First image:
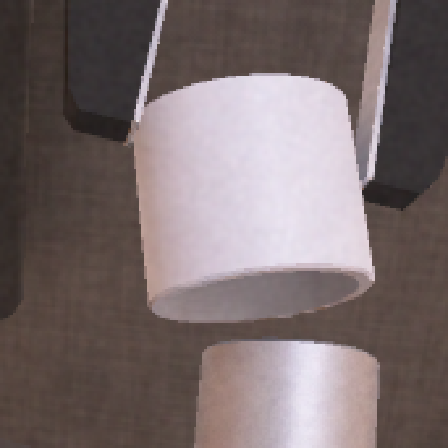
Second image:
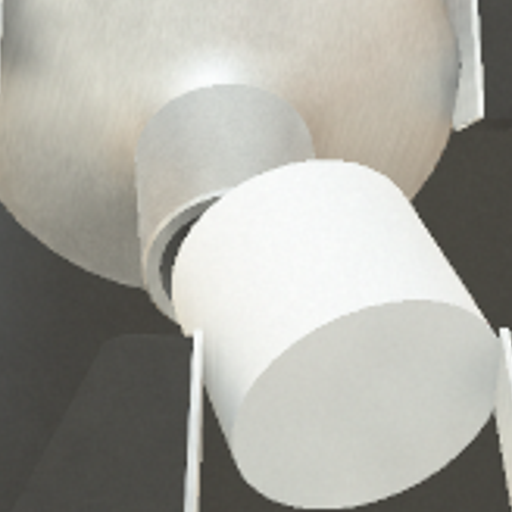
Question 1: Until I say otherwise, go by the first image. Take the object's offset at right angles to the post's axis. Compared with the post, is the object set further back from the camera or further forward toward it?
Further forward
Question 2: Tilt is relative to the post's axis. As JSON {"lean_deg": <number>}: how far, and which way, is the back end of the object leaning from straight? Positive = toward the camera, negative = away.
{"lean_deg": 3}
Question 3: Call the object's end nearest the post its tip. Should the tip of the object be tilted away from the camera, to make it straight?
No
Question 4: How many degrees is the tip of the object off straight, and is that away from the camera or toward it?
3°, away from the camera
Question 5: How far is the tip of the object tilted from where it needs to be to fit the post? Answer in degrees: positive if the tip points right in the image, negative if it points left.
+10°
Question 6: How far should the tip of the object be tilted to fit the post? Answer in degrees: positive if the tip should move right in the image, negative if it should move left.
-10°
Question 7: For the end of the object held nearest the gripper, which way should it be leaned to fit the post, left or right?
right
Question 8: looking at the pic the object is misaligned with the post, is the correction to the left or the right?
to the right
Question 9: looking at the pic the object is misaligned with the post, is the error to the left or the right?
to the left
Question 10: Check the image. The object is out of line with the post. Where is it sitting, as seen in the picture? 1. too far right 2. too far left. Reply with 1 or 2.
2
